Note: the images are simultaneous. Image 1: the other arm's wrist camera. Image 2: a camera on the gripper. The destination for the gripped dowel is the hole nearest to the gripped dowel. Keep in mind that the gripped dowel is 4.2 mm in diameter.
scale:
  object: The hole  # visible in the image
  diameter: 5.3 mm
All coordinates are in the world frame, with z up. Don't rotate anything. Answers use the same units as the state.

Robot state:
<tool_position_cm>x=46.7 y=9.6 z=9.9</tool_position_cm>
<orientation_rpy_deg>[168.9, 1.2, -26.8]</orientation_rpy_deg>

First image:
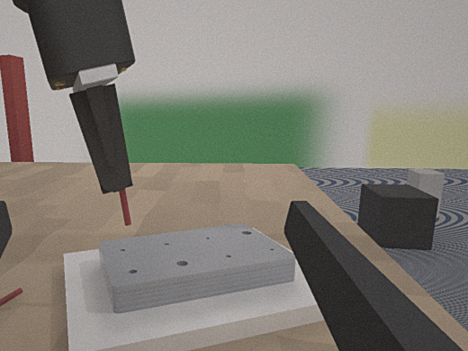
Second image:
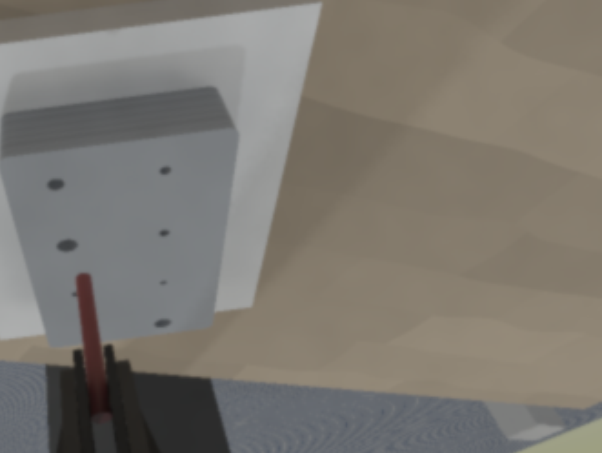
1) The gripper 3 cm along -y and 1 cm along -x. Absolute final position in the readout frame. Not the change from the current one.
x=45.7 y=6.6 z=9.9
